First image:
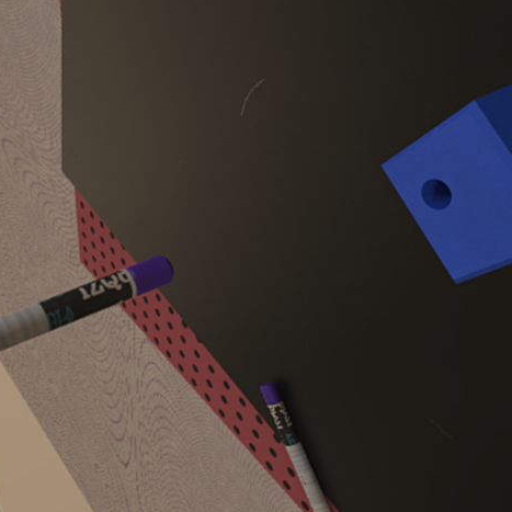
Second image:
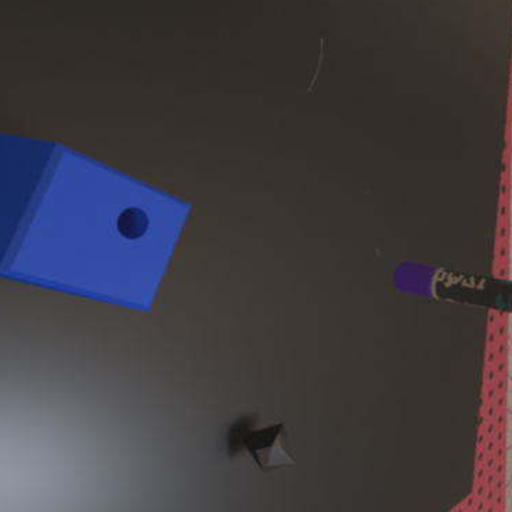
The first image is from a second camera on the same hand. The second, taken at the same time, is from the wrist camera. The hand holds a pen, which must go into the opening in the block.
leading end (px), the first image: [167, 267]
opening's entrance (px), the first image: [436, 194]
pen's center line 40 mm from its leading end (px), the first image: [22, 325]
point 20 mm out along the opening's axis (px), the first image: [371, 223]
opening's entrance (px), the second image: [133, 223]
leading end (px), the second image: [400, 275]
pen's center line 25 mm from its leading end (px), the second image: [491, 293]
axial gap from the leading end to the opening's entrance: 73.2 mm
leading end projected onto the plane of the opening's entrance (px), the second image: [169, 231]
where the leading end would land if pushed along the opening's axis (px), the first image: [409, 163]

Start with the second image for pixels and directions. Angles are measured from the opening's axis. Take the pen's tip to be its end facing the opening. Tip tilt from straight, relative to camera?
1.6° toward the camera.

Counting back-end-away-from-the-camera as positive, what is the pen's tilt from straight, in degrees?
1.6 degrees

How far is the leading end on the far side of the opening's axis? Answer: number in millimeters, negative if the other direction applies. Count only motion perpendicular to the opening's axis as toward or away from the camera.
+10.5

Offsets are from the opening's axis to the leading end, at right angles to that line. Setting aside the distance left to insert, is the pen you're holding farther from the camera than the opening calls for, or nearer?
Farther
